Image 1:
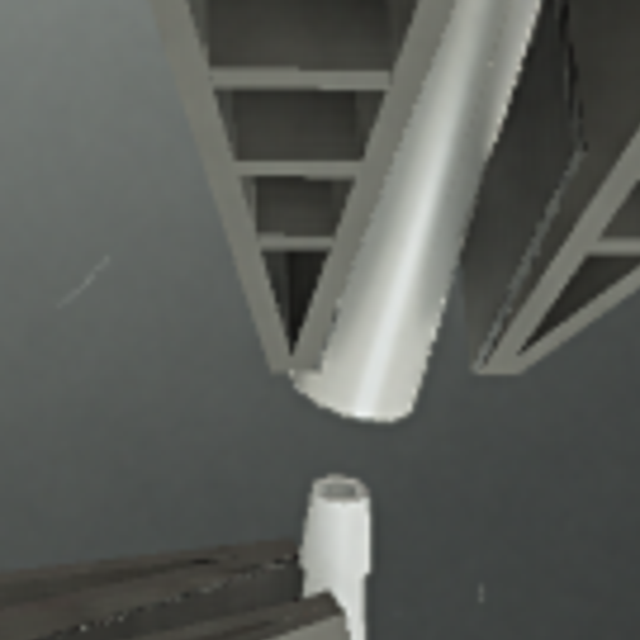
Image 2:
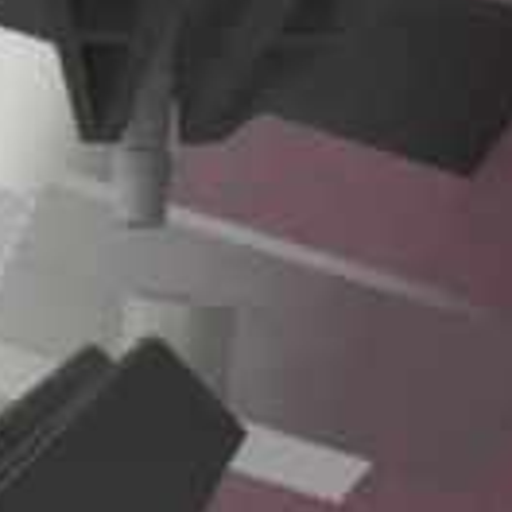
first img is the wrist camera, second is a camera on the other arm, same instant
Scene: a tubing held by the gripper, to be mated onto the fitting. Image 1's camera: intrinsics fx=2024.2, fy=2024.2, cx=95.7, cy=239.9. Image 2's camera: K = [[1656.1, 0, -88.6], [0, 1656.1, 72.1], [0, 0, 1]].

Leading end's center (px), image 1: [349, 391]
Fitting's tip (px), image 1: [340, 490]
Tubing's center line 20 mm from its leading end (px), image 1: [417, 168]
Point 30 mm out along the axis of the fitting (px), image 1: [364, 142]
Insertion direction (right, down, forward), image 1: [-0.02, 0.93, 0.37]
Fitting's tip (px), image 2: [141, 225]
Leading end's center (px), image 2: [181, 298]
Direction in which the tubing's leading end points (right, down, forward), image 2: [0.11, -0.99, 0.03]
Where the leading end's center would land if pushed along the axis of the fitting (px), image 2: [183, 231]
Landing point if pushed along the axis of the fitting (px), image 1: [344, 462]
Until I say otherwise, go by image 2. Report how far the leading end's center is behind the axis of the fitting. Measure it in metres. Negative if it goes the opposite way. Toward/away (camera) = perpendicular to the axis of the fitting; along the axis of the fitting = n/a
0.0028
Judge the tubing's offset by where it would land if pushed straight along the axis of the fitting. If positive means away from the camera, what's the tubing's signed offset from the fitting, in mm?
+2.8 mm
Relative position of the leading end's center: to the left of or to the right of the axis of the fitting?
Right
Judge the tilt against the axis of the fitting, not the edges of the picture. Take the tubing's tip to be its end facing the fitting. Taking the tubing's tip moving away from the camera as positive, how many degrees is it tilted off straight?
-11°
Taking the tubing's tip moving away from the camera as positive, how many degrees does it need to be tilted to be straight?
11°
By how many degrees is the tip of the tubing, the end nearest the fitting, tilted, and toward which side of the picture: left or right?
4° to the right
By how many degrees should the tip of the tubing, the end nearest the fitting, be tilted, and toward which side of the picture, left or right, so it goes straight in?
4° to the left
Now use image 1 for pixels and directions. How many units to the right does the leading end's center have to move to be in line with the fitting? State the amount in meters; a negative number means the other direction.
-0.0002
